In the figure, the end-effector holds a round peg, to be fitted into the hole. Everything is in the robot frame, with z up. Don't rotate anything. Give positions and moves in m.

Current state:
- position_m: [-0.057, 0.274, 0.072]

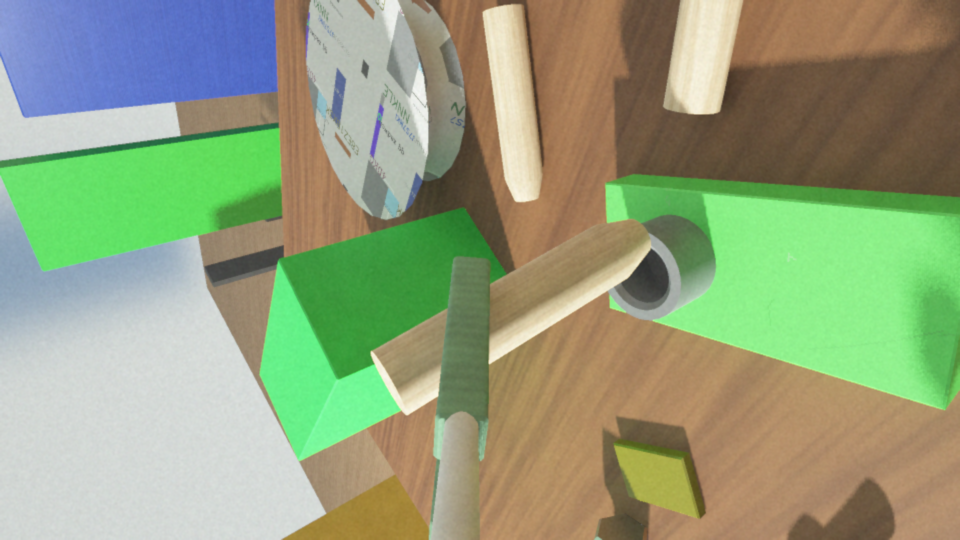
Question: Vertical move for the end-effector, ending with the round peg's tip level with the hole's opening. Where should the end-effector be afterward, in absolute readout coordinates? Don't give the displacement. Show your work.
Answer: Now at [-0.057, 0.274, 0.072]
Move by [0.000, 0.000, -0.010]
x: -0.057 + 0.000 = -0.057
y: 0.274 + 0.000 = 0.274
z: 0.072 - 0.010 = 0.062
Final answer: [-0.057, 0.274, 0.062]
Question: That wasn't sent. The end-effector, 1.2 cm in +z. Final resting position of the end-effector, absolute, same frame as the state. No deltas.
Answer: [-0.057, 0.274, 0.084]
